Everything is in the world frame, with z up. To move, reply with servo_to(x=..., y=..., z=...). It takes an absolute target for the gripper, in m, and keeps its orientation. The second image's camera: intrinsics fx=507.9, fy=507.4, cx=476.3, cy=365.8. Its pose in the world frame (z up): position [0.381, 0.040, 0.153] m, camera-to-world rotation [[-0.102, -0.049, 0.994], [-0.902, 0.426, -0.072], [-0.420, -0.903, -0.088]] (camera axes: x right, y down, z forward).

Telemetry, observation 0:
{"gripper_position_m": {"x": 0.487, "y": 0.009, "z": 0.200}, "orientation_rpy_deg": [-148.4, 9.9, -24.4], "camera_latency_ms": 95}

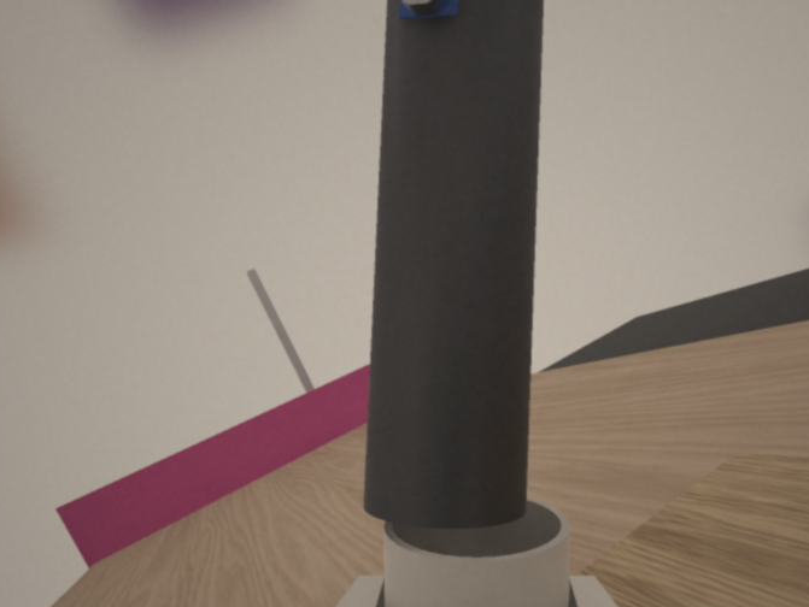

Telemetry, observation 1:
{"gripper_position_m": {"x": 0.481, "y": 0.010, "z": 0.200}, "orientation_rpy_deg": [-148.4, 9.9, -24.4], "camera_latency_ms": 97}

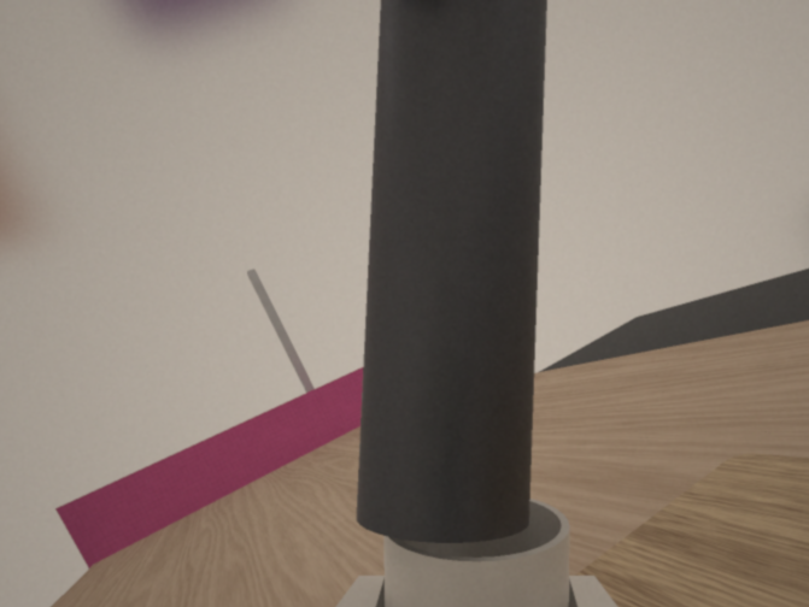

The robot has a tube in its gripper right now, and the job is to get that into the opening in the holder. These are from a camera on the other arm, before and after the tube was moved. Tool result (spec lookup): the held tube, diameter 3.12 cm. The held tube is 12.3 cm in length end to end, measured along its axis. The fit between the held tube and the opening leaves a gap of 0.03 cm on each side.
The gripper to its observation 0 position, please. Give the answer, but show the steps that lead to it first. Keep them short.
Now at {"x": 0.481, "y": 0.010, "z": 0.200}
Move by {"x": 0.006, "y": -0.001, "z": 0.000}
x: 0.481 + 0.006 = 0.487
y: 0.010 - 0.001 = 0.009
z: 0.200 + 0.000 = 0.200
Answer: servo_to(x=0.487, y=0.009, z=0.200)
